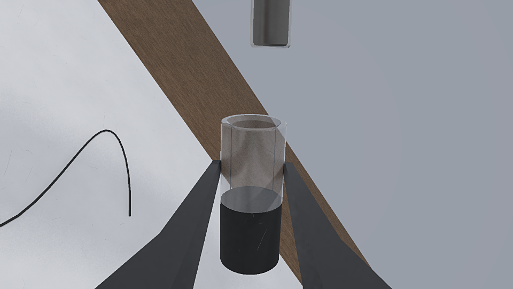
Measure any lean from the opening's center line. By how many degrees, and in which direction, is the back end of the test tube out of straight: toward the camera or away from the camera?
6°, away from the camera
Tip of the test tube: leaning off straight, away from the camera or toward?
Toward
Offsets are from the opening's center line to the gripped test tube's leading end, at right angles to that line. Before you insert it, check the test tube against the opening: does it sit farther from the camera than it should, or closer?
Farther
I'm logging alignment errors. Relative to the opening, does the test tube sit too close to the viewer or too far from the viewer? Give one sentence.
It sits too far from the viewer.
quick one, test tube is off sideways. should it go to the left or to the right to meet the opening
to the left
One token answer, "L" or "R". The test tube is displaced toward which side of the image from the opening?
R
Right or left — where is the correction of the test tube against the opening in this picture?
Left
